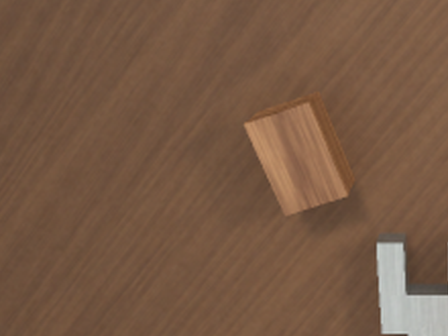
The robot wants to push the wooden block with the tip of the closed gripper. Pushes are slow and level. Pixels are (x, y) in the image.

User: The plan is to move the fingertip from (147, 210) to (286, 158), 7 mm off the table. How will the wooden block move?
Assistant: It slides along with almost no turn.
